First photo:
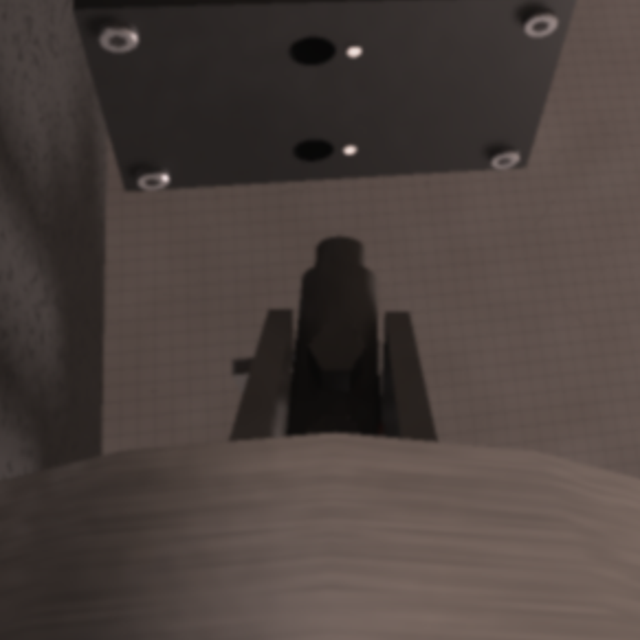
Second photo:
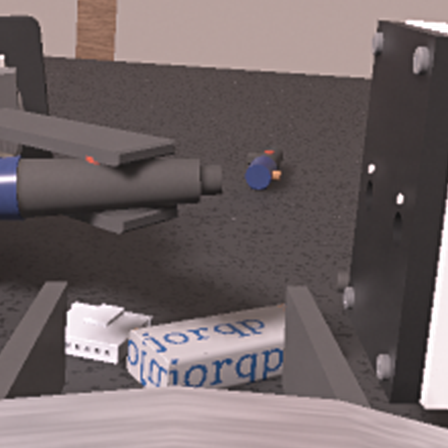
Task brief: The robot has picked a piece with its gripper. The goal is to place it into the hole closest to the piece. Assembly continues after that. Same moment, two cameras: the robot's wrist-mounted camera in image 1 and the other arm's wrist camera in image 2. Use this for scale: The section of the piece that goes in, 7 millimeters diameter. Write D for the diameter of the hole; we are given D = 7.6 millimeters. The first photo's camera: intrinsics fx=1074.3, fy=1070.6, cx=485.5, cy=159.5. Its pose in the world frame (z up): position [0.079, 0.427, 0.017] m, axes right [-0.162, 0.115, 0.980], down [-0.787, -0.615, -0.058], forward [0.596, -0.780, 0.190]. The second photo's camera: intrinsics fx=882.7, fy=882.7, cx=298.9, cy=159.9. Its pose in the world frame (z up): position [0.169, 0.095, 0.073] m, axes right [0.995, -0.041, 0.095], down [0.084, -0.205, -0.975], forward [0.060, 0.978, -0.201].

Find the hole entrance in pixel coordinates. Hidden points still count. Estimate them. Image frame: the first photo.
(312, 51)
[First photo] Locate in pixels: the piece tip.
(340, 247)
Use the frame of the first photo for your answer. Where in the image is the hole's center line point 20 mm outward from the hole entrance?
(321, 156)
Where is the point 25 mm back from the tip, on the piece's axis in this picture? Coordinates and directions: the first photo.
(334, 417)
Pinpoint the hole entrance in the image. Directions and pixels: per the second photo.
(369, 195)
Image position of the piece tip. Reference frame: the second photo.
(221, 179)
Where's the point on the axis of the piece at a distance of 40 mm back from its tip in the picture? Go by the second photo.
(47, 187)
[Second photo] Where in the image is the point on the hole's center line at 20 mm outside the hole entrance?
(287, 190)
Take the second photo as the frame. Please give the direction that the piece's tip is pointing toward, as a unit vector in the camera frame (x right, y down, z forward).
[0.99, -0.04, 0.11]
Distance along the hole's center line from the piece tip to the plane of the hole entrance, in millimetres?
35.7 mm
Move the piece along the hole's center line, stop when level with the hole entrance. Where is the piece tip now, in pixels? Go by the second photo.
(369, 189)
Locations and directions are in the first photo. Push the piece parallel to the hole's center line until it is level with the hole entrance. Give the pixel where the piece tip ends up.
(322, 50)
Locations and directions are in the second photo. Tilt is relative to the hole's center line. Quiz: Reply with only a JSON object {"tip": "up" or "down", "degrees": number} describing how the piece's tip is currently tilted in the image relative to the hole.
{"tip": "up", "degrees": 6.1}
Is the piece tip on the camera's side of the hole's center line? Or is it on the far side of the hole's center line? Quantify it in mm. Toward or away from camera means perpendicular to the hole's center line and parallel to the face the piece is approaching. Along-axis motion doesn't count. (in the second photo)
Camera's side, 0.4 mm
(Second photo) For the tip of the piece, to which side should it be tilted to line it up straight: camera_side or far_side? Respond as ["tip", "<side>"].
["tip", "far_side"]
